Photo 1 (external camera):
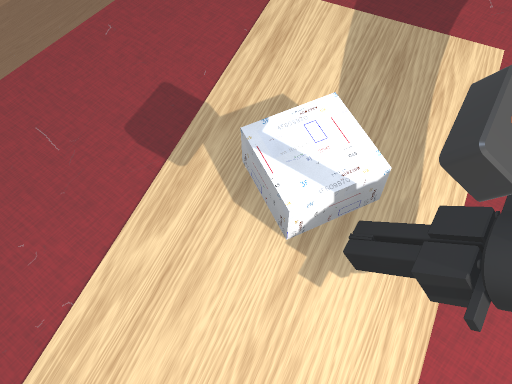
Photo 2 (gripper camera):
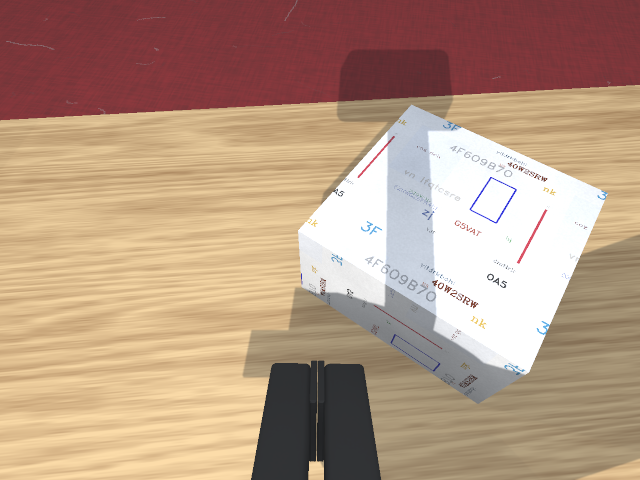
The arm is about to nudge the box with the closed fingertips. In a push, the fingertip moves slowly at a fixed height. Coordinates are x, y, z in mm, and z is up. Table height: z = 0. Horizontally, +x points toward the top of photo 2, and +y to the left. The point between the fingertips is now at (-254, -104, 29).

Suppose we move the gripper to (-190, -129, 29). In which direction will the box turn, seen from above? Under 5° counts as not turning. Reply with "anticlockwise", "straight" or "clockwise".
clockwise

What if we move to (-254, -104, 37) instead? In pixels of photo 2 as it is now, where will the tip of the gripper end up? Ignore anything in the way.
(317, 381)

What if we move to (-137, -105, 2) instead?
(320, 171)
